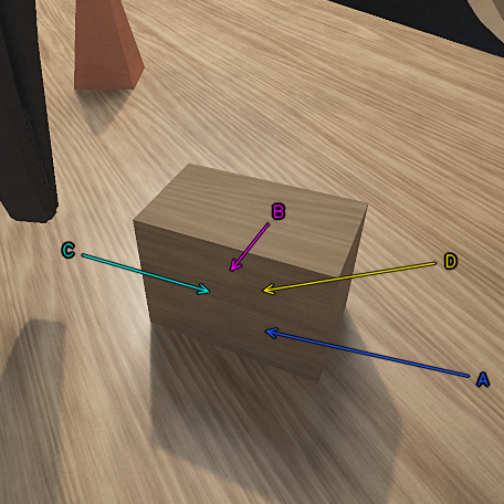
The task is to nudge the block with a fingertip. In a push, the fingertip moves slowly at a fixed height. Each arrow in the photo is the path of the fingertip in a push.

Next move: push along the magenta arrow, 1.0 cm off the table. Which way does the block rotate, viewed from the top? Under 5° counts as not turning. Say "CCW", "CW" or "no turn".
CCW
